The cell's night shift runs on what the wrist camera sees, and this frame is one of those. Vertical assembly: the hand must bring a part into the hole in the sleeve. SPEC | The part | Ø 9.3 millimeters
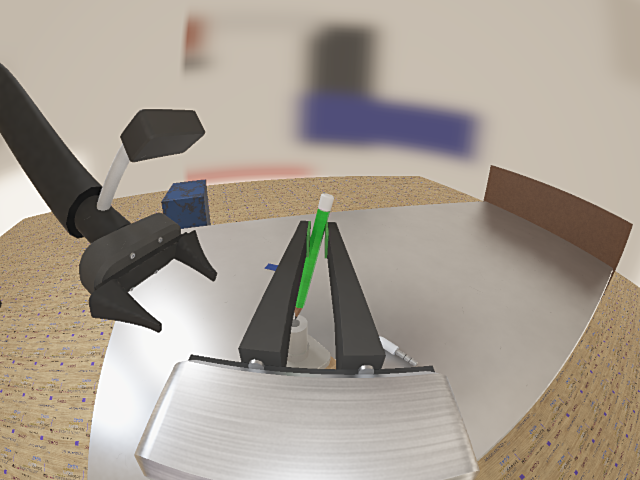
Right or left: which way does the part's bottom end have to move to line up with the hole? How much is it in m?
0.0011 m left
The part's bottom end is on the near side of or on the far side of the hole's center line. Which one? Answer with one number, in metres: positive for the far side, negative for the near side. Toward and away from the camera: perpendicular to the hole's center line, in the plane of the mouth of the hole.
0.0006
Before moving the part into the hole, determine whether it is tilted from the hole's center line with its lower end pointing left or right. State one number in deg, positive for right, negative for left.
-12
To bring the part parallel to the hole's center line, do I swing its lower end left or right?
right
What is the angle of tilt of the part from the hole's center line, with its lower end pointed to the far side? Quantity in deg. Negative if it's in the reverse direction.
-2
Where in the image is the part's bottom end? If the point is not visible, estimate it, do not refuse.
(295, 319)
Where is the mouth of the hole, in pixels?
(294, 323)
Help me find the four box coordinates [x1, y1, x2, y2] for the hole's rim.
[288, 319, 300, 327]
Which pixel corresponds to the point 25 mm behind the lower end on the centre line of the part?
(301, 296)
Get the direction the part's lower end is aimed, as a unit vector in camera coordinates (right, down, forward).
[-0.24, 0.90, 0.37]
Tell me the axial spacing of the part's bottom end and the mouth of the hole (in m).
0.0043
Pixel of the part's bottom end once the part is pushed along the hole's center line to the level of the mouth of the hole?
(295, 322)
